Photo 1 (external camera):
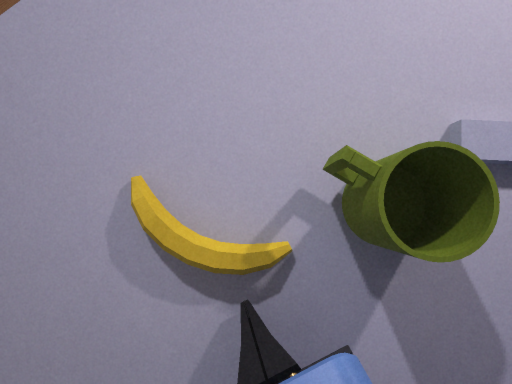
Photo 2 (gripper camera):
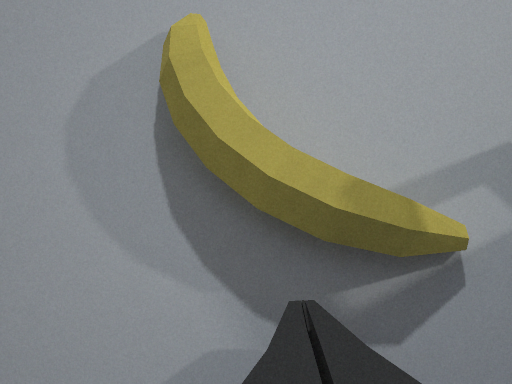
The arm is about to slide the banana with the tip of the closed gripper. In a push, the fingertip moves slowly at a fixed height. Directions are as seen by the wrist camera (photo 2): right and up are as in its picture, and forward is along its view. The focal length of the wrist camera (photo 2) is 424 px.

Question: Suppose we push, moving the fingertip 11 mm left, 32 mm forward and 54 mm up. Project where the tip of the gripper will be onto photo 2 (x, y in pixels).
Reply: (263, 139)

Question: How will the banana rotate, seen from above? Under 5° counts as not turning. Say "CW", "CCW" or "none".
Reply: CCW

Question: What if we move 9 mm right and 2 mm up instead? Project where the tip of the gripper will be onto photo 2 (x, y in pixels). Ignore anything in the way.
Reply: (332, 303)
